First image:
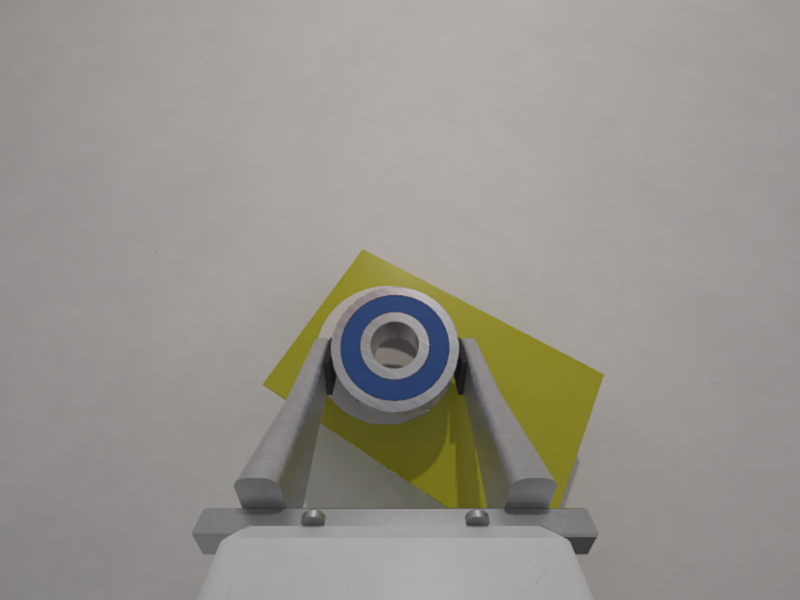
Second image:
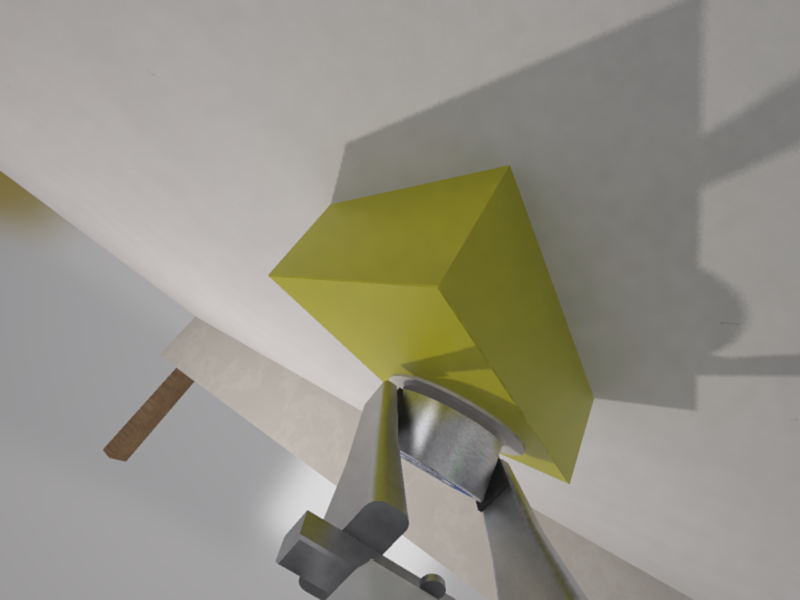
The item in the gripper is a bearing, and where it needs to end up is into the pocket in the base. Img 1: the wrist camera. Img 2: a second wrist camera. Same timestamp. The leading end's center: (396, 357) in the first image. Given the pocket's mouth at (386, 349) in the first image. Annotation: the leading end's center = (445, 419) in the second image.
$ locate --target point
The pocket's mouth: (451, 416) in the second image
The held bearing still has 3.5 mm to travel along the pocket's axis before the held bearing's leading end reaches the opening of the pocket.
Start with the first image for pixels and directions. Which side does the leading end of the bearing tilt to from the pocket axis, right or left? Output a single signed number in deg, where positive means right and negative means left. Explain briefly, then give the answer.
Leading end at (396, 357)
20 mm back along its center line: (394, 344)
If it were straight, that would be at (396, 344)
The difference has a component of 1.4 px left
At about 2.77 px/mm, that's 1.4 / 2.77 = 0.5 mm
Its tail end leans asin(0.5 / 20) = 1° that way, so its leading end points right
Answer: 1
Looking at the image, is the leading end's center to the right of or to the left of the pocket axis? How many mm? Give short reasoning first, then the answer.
Leading end at (396, 357), pocket at (386, 349)
Gap along the axis ≈ 3.5 mm
Pushed straight in, it lands at (396, 359)
Its miss has a component of 9.6 px right
Scale that way ≈ 2.34 px/mm
Offset = 9.6 / 2.34 = 4.1 mm
Answer: 4.1 mm right
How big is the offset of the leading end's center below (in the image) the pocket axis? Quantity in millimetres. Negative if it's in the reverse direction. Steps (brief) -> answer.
Leading end at (396, 357), pocket at (386, 349)
Gap along the axis ≈ 3.5 mm
Pushed straight in, it lands at (396, 359)
Its miss has a component of 10.6 px toward the bottom of the picture
Scale that way ≈ 2.29 px/mm
Offset = 10.6 / 2.29 = 4.6 mm
Answer: 4.6
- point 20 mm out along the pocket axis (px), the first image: (385, 335)
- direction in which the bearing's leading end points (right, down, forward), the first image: [0.03, 0.41, 0.91]
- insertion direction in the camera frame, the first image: [0.00, 0.41, 0.91]
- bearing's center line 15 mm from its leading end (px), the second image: (429, 455)
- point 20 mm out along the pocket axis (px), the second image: (429, 461)
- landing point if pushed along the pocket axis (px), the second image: (449, 411)
